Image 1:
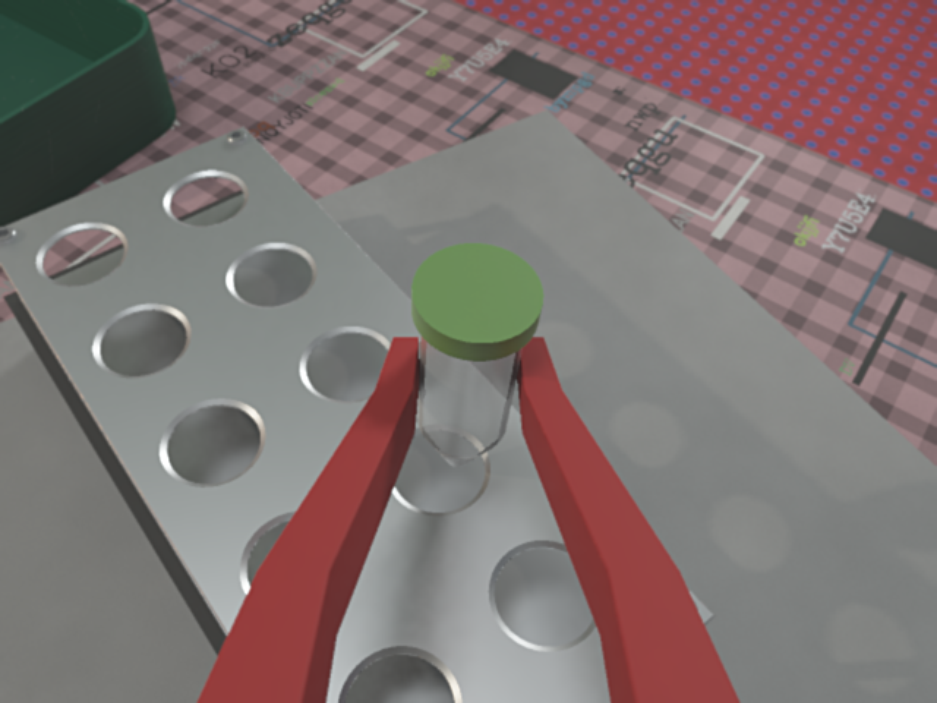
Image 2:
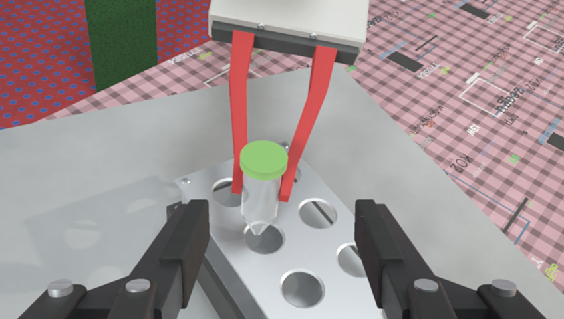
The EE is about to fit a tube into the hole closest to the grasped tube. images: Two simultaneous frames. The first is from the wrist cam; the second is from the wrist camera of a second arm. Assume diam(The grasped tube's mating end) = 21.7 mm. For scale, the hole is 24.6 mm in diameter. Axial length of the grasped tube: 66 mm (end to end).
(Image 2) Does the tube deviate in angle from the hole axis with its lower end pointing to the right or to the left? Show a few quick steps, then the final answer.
Lower end at (257, 231)
50 mm back along its center line: (262, 176)
If it were straight, that would be at (265, 176)
The difference has a component of 3.6 px to the left
At about 1.77 px/mm, that's 3.6 / 1.77 = 2.0 mm
Its upper end leans asin(2.0 / 50) = 2° that way, so its lower end points to the right
Answer: right
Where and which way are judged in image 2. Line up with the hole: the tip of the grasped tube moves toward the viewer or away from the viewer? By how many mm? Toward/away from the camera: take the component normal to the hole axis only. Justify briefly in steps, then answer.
Image 2: lower end at (257, 231), hole at (264, 237)
Image 1: lower end at (457, 458), hole at (438, 468)
Let g be the gap along the axis, d the offset away from image 2's camera, and s the offset to the right in image 2
s ≈ -5.0 mm
In image 2 it looks 2.4 mm out along the axis: 0.62 g + 0.79 d + 0.01 s = 2.4
In image 1 it looks 2.6 mm out along the axis: 0.49 g - 0.87 d + 0.04 s = 2.6
Solving: g = 4.7 mm, d = -0.6 mm
Answer: 0.6 mm away
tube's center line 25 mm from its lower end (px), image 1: (464, 404)
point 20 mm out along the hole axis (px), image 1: (438, 427)
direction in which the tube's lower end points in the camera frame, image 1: [-0.07, 0.60, 0.80]
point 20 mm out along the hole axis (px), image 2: (267, 216)
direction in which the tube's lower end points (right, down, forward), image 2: [-0.09, 0.72, 0.68]
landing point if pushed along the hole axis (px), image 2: (256, 236)
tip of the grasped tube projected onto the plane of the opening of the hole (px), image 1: (457, 467)
